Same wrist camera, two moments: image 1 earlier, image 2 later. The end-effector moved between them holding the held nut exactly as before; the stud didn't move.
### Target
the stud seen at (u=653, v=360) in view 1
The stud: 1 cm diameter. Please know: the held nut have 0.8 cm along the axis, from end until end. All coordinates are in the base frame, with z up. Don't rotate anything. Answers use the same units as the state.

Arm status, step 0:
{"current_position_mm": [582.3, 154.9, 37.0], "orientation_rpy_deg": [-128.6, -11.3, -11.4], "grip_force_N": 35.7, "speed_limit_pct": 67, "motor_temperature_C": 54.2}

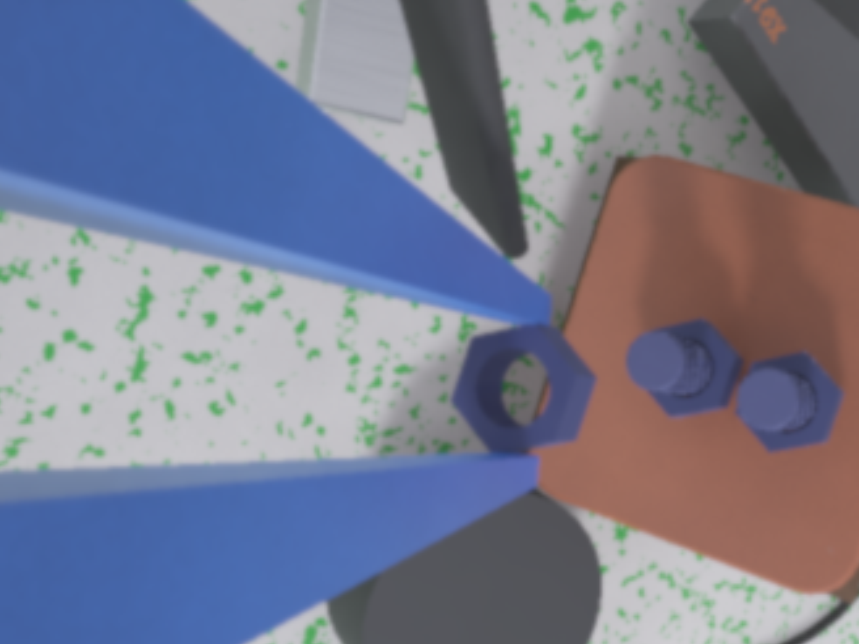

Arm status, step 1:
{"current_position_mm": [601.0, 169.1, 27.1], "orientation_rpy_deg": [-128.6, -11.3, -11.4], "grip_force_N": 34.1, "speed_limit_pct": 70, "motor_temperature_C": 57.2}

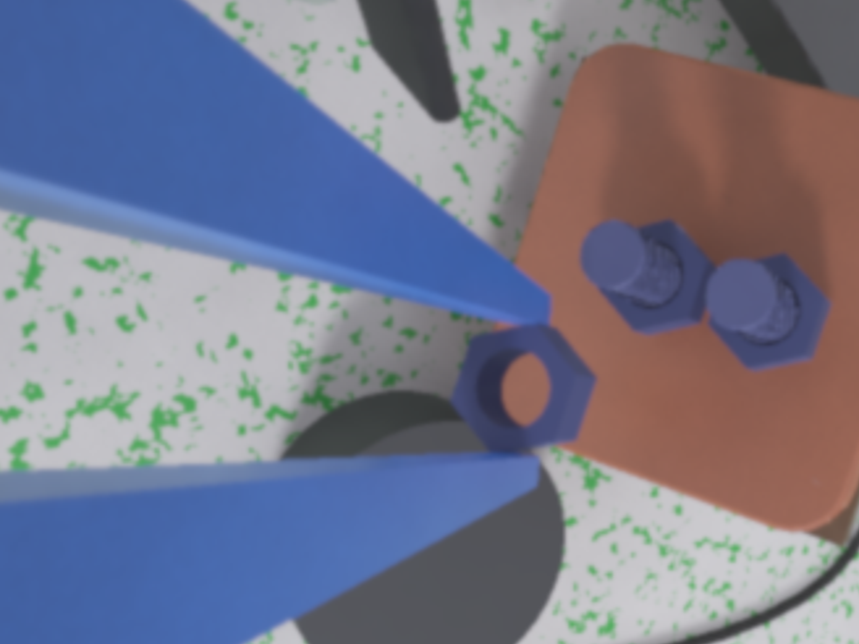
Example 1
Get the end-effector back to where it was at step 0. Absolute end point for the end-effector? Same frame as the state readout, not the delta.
[582.3, 154.9, 37.0]

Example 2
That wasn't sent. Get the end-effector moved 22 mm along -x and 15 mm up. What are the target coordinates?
[579.0, 169.1, 42.1]
